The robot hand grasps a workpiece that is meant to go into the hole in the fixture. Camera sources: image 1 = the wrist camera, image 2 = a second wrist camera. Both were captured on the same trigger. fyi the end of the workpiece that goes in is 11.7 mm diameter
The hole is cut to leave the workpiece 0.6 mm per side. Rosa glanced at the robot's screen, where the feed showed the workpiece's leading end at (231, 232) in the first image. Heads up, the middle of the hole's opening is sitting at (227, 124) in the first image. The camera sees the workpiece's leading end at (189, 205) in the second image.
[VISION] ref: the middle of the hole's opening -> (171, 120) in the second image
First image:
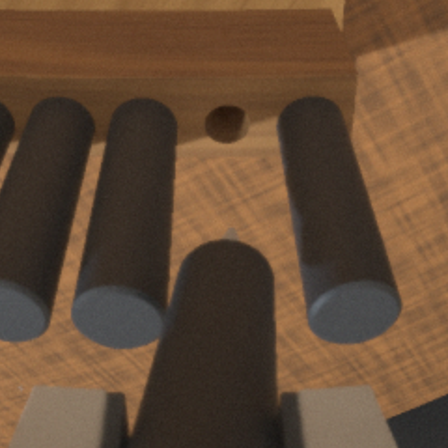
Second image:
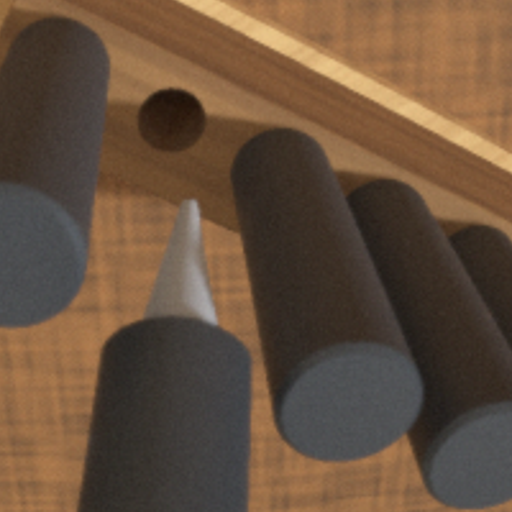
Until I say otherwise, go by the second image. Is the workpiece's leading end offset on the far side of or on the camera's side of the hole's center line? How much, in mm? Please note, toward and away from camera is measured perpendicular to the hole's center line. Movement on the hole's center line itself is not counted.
2.7 mm to the camera's side
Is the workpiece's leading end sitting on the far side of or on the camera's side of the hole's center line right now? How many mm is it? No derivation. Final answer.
2.7 mm to the camera's side
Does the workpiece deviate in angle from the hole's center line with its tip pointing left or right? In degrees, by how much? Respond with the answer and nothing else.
6.4° right
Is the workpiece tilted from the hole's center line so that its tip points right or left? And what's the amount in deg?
6.4° right
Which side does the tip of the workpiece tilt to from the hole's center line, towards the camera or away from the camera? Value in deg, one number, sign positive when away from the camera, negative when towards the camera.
-19.2
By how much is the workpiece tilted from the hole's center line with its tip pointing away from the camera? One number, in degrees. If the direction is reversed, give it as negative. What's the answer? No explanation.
-19.2
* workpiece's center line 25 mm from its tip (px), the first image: (226, 275)
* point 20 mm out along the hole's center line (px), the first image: (229, 165)
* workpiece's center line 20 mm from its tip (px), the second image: (180, 311)
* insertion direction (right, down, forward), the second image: [0.00, -0.31, 0.95]
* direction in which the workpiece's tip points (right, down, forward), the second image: [0.09, -0.61, 0.79]
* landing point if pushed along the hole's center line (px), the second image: (180, 106)
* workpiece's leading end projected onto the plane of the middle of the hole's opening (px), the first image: (226, 134)
